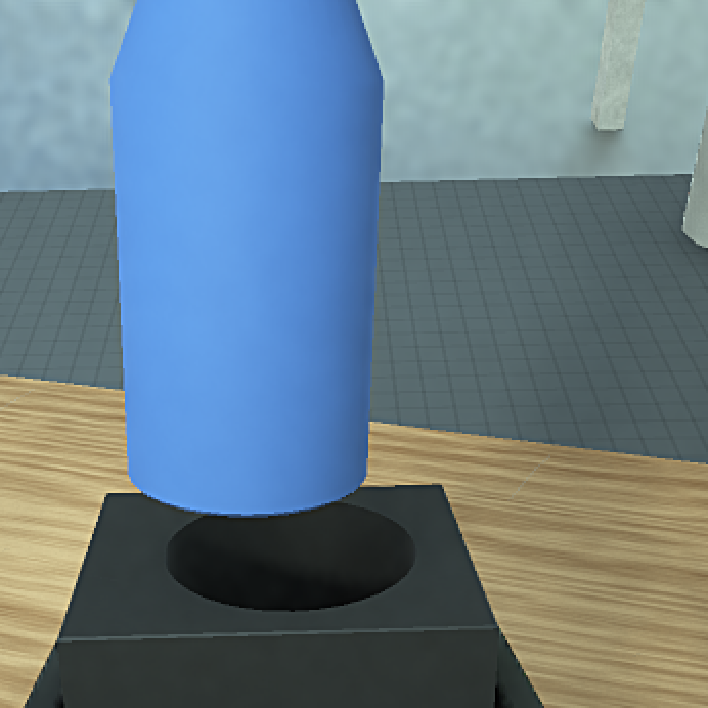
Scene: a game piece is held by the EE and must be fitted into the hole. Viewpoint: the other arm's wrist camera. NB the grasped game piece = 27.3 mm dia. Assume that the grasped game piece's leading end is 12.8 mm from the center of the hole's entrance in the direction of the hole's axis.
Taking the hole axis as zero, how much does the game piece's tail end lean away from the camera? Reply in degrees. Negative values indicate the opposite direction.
1
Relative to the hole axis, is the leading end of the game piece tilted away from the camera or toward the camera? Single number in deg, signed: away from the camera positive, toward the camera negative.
-1
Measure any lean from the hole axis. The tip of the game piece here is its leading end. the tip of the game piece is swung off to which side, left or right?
left
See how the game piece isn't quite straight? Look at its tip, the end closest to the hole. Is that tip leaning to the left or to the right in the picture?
Left
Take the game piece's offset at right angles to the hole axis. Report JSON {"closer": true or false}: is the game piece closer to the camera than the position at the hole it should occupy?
{"closer": true}
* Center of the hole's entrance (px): (290, 548)
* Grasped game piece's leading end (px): (248, 471)
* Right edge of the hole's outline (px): (415, 545)
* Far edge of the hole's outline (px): (286, 498)
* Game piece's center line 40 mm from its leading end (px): (247, 100)
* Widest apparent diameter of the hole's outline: 252 px
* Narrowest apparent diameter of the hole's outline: 112 px
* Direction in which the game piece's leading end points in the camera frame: [-0.01, 0.93, 0.38]
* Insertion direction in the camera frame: [0.02, 0.92, 0.39]
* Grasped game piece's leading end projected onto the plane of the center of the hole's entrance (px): (251, 570)
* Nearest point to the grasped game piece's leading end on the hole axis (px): (288, 452)
